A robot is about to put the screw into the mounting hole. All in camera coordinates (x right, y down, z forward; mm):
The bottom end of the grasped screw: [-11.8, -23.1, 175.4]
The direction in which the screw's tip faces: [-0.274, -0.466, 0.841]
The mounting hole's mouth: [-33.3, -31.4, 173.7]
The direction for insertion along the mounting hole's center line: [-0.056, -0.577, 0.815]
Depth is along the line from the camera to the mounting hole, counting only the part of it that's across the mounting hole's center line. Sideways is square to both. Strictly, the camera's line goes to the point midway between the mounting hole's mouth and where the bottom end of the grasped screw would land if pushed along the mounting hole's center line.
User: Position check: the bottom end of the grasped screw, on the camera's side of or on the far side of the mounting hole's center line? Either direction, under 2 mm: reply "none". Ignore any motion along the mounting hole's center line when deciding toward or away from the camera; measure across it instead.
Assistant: far side
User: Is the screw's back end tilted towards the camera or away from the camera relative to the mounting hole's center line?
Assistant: towards
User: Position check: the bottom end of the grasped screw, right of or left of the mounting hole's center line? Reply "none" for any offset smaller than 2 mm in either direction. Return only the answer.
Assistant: right
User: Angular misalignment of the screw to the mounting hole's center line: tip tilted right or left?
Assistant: left
